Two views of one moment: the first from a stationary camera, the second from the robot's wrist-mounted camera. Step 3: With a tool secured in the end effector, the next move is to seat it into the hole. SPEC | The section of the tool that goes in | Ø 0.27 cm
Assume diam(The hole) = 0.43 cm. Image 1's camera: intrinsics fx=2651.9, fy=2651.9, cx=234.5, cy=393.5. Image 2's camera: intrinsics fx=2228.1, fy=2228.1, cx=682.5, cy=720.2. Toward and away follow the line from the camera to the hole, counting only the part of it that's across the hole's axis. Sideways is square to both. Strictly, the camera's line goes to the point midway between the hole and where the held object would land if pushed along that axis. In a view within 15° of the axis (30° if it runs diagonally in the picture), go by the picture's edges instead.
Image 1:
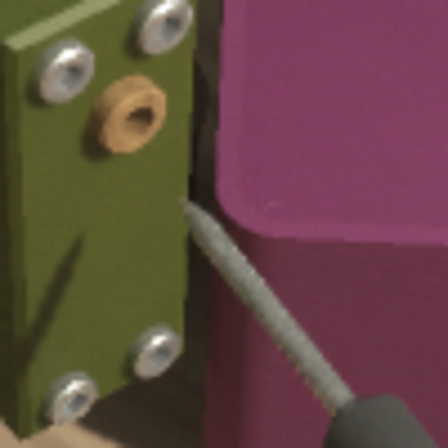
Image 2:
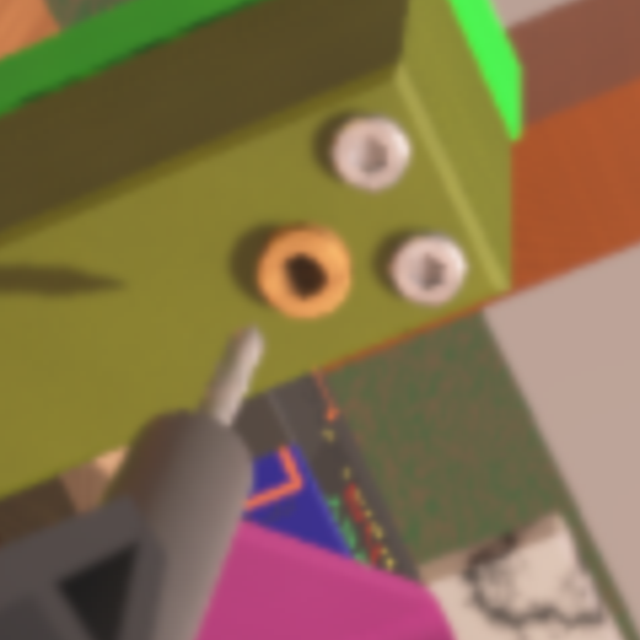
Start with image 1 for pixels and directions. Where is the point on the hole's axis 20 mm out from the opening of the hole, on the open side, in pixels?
(259, 250)
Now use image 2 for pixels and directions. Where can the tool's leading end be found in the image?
(252, 328)
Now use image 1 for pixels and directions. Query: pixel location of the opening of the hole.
(136, 124)
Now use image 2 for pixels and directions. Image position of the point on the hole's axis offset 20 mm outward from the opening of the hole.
(282, 372)
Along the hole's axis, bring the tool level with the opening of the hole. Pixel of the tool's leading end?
(261, 293)
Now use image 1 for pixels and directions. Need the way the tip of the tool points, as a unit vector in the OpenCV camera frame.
[-0.52, -0.68, 0.52]
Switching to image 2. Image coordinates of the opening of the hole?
(302, 276)
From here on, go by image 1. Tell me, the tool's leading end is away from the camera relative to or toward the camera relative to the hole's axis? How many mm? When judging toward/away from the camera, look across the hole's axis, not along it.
3.5 mm away
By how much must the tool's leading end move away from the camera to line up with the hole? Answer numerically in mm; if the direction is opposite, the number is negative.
-3.5
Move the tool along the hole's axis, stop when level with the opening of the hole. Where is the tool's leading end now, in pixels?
(135, 152)
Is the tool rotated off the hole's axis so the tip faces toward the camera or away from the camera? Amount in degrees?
3° away
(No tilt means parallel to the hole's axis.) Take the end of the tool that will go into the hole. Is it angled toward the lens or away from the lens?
Away from the lens
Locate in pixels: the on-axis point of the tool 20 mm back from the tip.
(288, 335)
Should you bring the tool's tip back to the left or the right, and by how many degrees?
The left, 5°
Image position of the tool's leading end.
(180, 199)
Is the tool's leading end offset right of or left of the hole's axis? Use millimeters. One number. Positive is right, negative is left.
-2.0
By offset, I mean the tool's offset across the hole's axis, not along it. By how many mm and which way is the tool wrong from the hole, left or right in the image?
2.0 mm left
